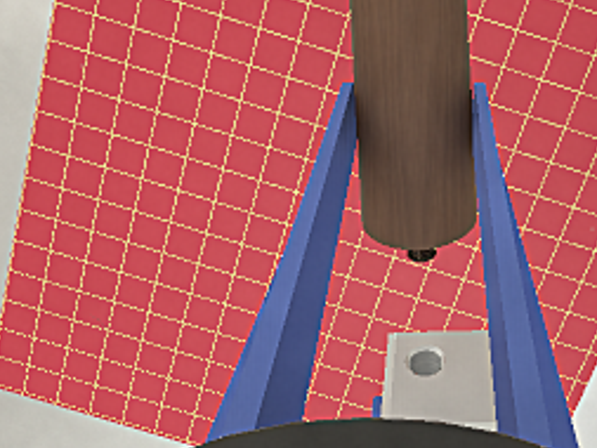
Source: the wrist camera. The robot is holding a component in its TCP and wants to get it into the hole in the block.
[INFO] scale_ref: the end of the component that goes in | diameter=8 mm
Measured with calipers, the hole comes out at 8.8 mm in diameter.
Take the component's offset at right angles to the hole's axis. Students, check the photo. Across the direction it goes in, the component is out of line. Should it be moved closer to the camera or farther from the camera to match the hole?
Closer
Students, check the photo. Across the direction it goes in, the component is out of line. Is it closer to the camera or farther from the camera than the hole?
Farther
